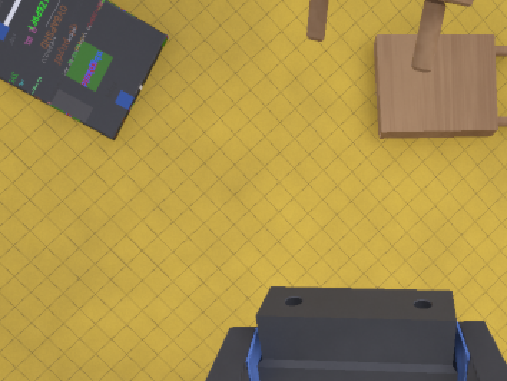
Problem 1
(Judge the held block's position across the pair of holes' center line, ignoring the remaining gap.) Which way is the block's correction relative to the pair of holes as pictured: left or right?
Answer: Left
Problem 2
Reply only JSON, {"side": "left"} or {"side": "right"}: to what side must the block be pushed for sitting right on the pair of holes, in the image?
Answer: {"side": "left"}
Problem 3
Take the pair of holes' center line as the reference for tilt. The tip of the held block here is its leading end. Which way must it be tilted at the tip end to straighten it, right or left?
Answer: right
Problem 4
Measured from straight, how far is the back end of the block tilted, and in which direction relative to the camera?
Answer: 2°, toward the camera
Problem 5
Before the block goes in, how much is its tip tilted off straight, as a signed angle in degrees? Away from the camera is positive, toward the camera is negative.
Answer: +2°
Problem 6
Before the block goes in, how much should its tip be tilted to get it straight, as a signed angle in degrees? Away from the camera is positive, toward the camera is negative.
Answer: -2°
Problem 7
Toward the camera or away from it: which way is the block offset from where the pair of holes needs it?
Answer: Away
